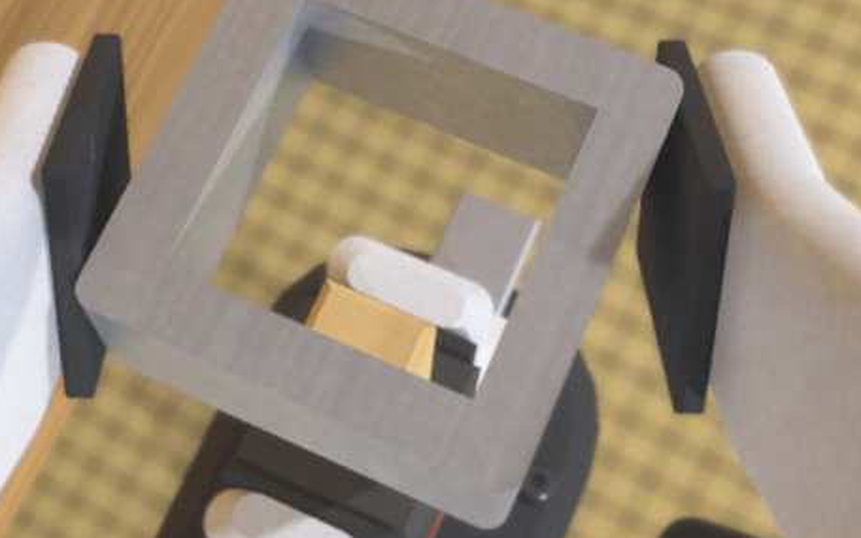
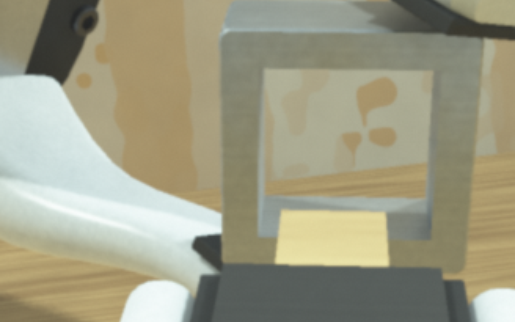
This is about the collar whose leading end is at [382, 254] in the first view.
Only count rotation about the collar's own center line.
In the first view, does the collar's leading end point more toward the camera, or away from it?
away
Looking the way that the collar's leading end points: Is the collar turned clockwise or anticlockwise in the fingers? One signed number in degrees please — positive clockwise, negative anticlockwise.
+23
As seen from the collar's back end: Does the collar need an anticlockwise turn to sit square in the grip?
yes
